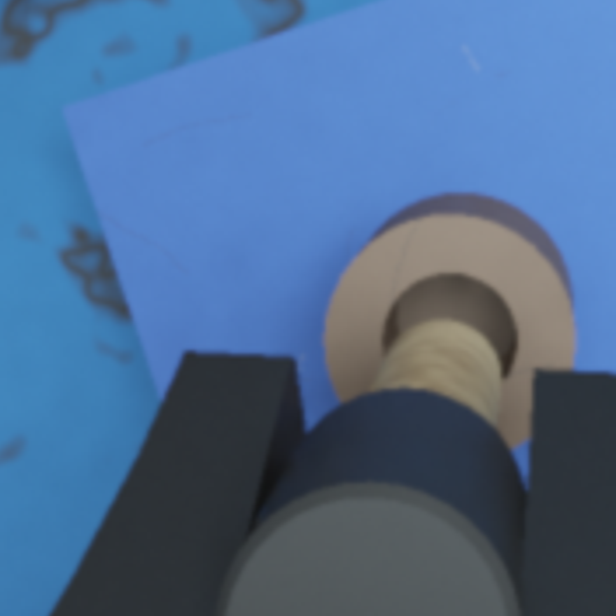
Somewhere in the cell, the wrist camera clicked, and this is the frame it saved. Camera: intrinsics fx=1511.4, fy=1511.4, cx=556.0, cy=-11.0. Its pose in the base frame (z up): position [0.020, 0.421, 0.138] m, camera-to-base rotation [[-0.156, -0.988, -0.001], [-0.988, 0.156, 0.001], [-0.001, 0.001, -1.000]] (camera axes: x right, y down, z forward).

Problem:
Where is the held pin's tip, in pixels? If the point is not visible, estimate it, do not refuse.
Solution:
(442, 377)

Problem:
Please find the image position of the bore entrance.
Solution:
(449, 340)

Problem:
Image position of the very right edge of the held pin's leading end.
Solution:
(488, 377)

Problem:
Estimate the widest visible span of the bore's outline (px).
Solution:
136 px

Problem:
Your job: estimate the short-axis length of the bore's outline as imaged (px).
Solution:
135 px

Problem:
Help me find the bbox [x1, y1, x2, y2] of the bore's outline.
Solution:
[382, 272, 517, 408]

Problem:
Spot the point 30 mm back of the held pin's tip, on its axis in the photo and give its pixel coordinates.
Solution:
(396, 533)

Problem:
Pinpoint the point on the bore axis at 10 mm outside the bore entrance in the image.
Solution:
(439, 375)

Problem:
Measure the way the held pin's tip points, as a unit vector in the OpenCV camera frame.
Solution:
[0.00, 0.00, 1.00]

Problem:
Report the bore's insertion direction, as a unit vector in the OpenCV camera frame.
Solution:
[0.00, 0.00, 1.00]

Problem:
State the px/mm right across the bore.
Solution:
13.4

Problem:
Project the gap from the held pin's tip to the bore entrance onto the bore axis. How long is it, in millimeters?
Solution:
Hard to tell when looking along the axis: probably 0 to 12 mm. A look from the side would settle it.

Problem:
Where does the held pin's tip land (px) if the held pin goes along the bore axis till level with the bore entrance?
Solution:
(449, 351)

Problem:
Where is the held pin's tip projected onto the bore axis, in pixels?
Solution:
(442, 365)

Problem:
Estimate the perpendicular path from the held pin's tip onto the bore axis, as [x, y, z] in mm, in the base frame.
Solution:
[0.8, -0.2, 0.0]

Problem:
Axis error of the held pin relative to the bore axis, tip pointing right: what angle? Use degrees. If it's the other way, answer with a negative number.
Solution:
0

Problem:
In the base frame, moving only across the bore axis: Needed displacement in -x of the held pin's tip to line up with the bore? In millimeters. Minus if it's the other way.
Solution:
-0.8

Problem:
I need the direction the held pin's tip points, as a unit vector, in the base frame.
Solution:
[0.00, 0.00, -1.00]

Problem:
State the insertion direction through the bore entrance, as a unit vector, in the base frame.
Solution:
[0.00, 0.00, -1.00]

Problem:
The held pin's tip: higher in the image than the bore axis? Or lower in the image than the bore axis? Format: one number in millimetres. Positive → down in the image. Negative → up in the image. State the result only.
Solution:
0.8

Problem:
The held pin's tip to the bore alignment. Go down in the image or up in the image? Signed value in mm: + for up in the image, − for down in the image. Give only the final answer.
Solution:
0.8

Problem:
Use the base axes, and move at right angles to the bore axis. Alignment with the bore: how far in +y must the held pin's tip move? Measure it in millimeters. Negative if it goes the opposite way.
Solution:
-0.2

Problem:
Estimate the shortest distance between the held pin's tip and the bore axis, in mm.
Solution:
0.8 mm
